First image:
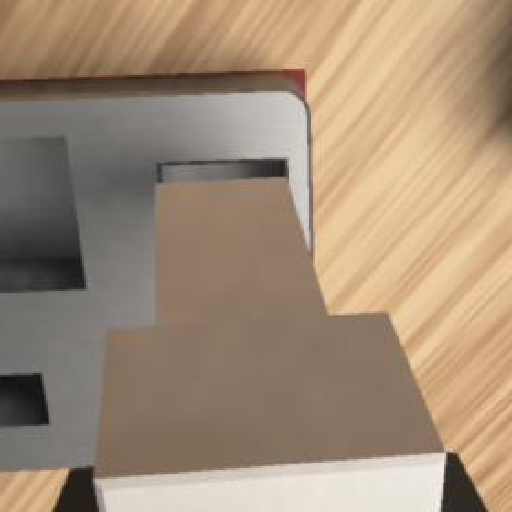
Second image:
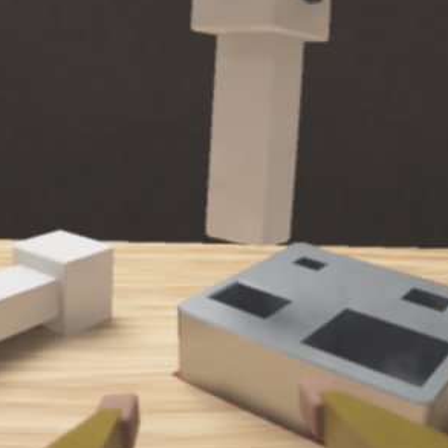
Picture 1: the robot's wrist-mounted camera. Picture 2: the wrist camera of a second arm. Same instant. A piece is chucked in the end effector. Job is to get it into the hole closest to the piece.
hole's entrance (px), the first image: [225, 210]
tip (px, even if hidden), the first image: [223, 222]
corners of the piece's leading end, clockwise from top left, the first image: [161, 186], [281, 180], [282, 257], [168, 263]
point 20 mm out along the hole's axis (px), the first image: [224, 227]
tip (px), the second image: [247, 238]
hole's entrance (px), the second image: [250, 298]
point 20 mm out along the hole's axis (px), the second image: [252, 259]
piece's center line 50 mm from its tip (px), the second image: [254, 127]
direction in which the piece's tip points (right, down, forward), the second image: [-0.06, 0.97, 0.22]
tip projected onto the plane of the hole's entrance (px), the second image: [245, 300]
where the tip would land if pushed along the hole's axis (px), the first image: [225, 196]
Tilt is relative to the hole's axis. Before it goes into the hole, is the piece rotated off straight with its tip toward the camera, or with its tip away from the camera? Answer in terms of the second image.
It's rotated with its tip toward the camera.
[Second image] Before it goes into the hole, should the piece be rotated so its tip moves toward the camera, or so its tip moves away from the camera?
It should be rotated so its tip moves away from the camera.
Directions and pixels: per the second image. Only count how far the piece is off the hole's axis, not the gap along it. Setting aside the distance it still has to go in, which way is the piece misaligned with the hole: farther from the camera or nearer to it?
Nearer
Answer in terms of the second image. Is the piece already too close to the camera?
Yes
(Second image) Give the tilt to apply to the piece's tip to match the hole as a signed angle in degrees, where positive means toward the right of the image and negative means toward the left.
+2.5°
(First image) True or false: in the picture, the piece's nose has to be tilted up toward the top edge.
False
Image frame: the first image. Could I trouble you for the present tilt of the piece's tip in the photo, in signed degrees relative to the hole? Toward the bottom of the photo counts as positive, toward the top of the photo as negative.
-9.1°
